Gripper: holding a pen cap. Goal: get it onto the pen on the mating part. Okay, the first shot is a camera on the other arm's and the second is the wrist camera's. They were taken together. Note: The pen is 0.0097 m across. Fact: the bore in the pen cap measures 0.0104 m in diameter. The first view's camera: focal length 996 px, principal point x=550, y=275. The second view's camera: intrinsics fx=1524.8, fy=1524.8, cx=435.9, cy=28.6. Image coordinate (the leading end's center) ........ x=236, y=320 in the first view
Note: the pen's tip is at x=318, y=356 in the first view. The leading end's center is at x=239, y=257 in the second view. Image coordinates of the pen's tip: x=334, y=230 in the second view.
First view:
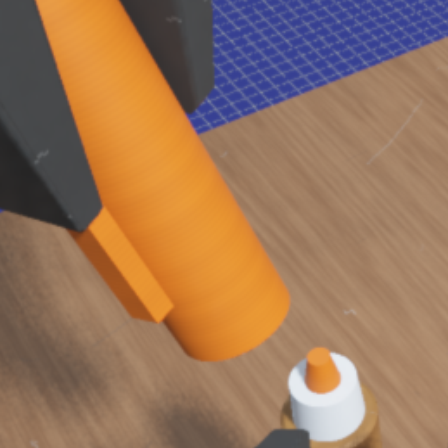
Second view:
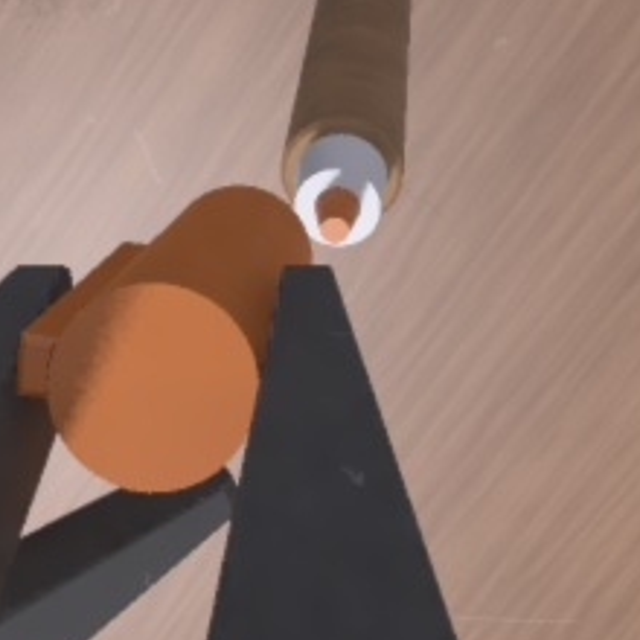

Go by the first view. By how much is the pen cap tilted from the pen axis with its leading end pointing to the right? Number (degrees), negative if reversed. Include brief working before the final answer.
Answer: Leading end at x=236, y=320
30 mm back along its center line: x=92, y=98
If it were straight, that would be at x=179, y=109
The difference has a component of 86.5 px to the left
At about 11.55 px/mm, that's 86.5 / 11.55 = 7.5 mm
Its tail end leans asin(7.5 / 30) = 14° that way, so its leading end points to the right
=> 14
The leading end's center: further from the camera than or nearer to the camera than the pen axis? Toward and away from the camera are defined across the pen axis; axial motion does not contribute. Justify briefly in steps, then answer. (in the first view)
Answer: The first view: leading end at x=236, y=320, pen at x=318, y=356
The second view: leading end at x=239, y=257, pen at x=334, y=230
Let g be the gap along the axis, d the offset away from the first view's camera, and s the offset to the right in the first view
s ≈ -8.4 mm
In the first view it looks 5.8 mm out along the axis: 0.62 g + 0.78 d + 0.04 s = 5.8
In the second view it looks 3.3 mm out along the axis: 0.48 g - 0.63 d + 0.62 s = 3.3
Solving: g = 13.7 mm, d = -3.0 mm
=> nearer
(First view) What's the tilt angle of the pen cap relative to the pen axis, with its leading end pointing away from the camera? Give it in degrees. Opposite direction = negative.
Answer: -12
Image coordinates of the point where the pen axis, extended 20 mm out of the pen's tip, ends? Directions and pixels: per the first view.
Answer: x=298, y=248
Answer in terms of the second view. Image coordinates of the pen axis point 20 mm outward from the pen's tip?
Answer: x=320, y=341
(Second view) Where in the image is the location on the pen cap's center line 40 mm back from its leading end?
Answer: x=159, y=378
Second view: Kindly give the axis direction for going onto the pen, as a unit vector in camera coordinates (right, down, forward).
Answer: [0.00, -0.36, 0.93]
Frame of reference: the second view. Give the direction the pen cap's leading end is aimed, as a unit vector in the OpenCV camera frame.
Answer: [0.00, -0.04, 1.00]
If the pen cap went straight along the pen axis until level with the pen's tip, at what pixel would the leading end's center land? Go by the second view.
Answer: x=256, y=187
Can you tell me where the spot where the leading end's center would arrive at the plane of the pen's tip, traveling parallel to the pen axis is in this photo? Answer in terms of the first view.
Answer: x=255, y=391
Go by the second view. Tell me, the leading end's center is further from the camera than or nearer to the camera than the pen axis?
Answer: nearer
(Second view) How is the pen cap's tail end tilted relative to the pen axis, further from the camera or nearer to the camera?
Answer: nearer
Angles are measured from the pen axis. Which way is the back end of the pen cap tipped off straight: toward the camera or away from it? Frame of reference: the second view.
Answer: The back end is tipped toward the camera.
